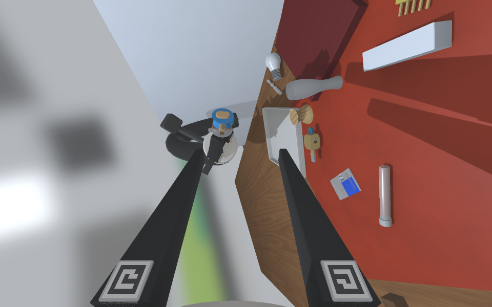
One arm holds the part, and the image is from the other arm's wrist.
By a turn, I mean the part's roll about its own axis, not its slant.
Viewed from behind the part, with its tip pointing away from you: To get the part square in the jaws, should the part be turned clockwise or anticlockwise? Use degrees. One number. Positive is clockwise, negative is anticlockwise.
-26
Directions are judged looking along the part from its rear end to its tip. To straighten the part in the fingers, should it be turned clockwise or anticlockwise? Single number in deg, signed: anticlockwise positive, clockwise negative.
26
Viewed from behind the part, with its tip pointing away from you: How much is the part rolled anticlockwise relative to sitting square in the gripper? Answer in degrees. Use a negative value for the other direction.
-26
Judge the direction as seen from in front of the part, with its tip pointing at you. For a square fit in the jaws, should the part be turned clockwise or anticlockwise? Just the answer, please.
Clockwise
